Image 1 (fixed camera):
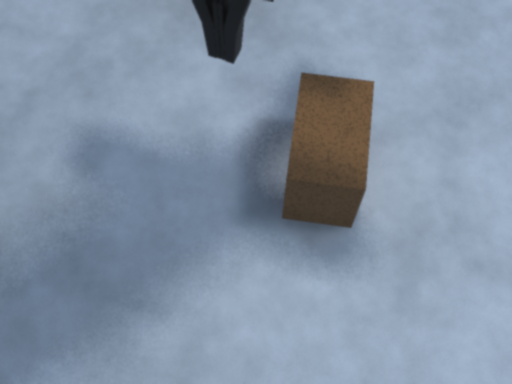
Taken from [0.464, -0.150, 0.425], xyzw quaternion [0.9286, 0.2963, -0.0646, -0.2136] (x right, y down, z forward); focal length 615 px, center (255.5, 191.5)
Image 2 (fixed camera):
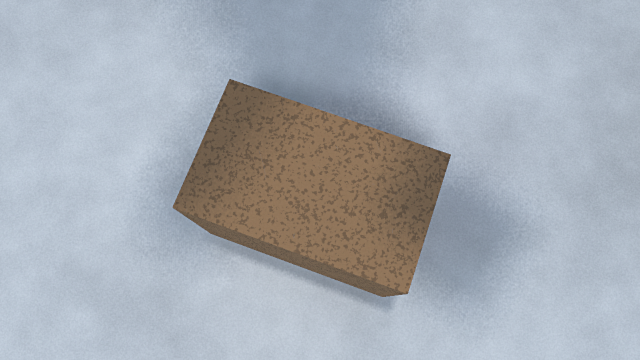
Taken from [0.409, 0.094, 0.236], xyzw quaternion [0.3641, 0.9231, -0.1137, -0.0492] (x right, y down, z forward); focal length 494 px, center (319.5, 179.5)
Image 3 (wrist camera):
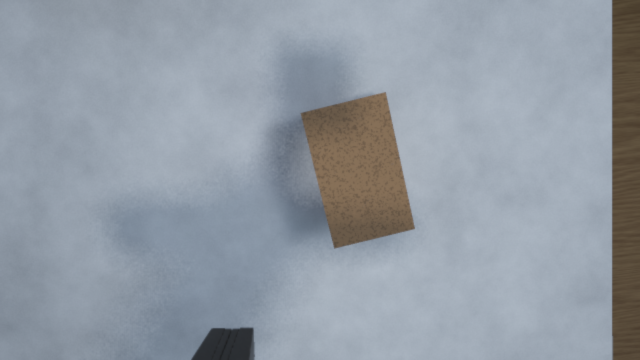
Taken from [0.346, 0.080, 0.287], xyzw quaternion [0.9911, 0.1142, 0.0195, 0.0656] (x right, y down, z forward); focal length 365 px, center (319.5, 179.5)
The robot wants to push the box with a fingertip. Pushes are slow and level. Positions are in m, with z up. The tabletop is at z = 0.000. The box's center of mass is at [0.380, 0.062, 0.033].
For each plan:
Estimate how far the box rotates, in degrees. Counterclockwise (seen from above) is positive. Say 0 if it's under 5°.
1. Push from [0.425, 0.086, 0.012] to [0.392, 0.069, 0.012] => 0
